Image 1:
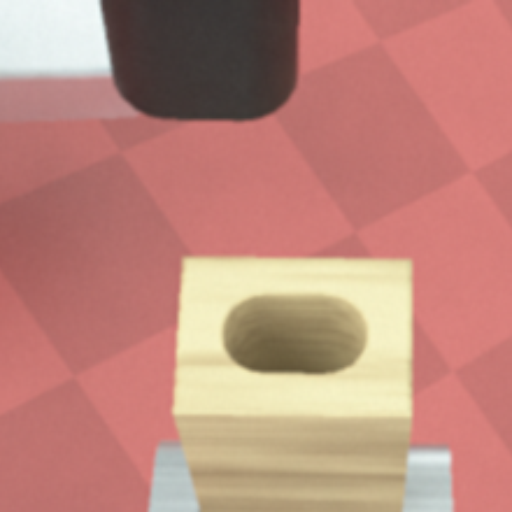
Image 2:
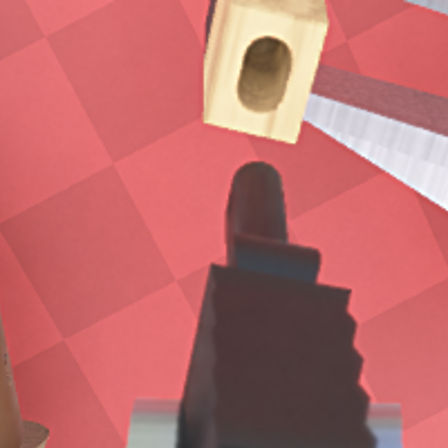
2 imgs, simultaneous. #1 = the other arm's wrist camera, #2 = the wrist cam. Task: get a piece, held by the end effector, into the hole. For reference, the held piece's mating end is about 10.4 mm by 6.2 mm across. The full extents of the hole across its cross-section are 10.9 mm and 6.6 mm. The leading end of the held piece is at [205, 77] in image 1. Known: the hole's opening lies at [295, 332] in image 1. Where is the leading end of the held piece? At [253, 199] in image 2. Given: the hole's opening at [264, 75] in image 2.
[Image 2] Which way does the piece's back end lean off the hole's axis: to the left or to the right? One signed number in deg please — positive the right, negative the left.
1
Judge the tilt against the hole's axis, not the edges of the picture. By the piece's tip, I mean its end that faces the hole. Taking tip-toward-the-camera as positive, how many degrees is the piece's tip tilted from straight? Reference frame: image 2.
-2 degrees
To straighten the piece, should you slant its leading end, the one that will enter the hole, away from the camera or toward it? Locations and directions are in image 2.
toward
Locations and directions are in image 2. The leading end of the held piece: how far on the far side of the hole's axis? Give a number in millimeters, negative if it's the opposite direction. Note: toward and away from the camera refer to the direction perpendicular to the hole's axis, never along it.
4
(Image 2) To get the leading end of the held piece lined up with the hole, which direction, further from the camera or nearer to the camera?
Nearer
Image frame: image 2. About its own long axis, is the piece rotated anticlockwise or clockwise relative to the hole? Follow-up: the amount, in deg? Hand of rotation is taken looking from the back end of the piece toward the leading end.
Anticlockwise, 1°
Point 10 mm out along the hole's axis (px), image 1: [289, 260]
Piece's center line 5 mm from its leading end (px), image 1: [200, 14]
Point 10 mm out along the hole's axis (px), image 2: [266, 108]
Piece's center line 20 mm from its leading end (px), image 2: [259, 280]
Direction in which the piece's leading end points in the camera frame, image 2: [-0.08, -0.64, 0.76]
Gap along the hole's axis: 27 mm
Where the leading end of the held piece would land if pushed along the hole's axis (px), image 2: [249, 101]
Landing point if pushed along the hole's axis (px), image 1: [241, 318]
